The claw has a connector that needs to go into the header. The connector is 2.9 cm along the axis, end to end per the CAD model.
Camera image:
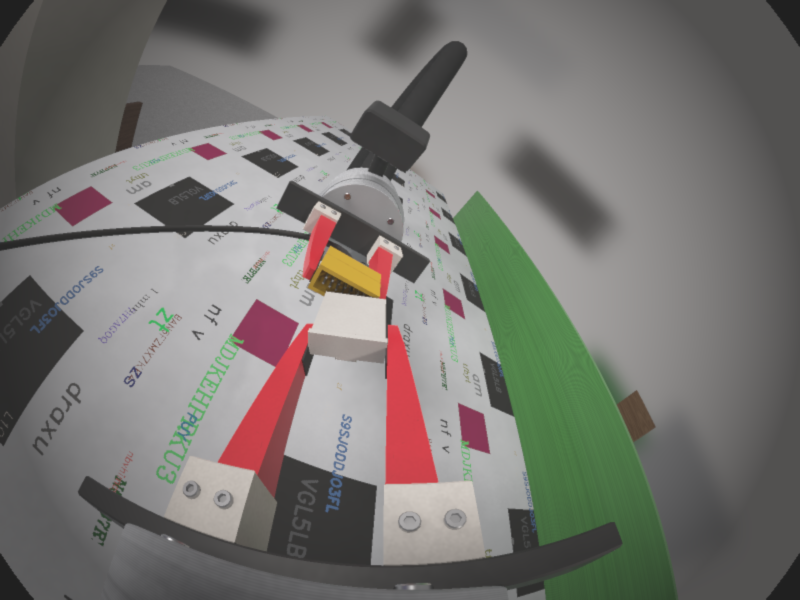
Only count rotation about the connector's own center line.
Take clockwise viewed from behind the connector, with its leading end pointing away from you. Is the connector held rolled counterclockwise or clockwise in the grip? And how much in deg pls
clockwise, 8°

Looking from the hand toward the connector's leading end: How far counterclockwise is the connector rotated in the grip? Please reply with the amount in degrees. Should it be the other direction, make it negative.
-8

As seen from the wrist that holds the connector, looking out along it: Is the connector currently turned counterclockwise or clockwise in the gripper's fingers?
clockwise

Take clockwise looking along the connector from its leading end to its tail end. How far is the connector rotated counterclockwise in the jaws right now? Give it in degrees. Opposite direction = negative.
+8
